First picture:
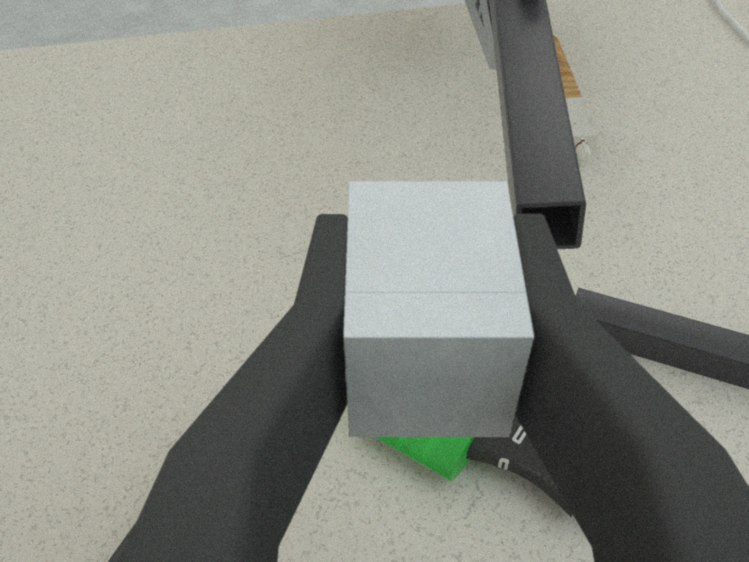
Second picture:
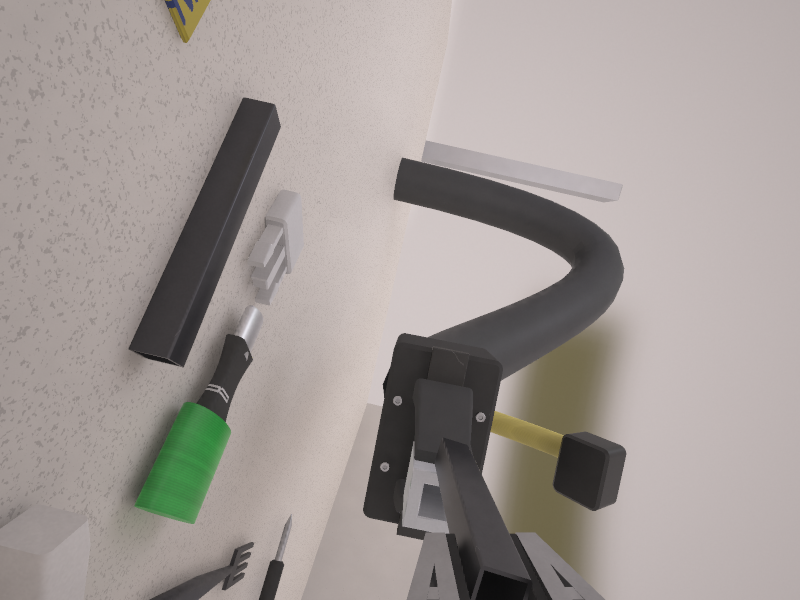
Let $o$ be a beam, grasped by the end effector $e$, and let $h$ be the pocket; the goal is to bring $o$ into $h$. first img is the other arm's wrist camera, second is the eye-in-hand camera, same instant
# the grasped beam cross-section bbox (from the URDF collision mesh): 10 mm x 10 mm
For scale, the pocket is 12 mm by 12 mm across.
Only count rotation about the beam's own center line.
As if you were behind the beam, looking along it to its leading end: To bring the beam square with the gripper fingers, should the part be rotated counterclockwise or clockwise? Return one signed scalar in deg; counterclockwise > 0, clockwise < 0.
17
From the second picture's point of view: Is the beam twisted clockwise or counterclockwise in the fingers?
clockwise
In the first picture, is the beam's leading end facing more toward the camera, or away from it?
toward
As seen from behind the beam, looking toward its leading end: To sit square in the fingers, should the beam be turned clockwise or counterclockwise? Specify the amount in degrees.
counterclockwise, 17 degrees
